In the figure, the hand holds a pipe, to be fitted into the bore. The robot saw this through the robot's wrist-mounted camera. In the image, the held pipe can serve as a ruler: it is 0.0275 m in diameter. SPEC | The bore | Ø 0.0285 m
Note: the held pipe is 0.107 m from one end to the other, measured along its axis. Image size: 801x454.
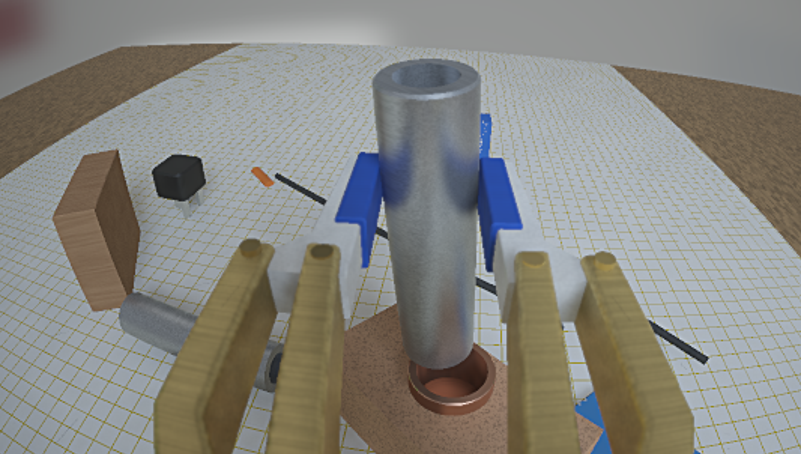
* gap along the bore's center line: 11 mm
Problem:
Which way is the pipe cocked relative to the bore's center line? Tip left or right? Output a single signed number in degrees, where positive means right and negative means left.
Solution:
3
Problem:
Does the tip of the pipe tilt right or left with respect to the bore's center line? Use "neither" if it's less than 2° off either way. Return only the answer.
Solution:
right
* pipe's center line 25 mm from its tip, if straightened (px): (440, 293)
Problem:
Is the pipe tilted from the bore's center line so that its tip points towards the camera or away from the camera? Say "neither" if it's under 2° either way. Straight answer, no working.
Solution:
away
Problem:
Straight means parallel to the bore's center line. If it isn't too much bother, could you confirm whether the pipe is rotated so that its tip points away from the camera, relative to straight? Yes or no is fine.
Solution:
Yes
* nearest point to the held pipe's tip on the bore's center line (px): (453, 352)
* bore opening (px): (452, 369)
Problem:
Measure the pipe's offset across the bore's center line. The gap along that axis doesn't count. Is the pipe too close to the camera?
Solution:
No.
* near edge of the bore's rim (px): (450, 397)
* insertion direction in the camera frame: [-0.07, 0.90, 0.42]
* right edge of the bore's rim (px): (488, 371)
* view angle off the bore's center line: 38°
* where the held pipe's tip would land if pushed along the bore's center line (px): (437, 357)
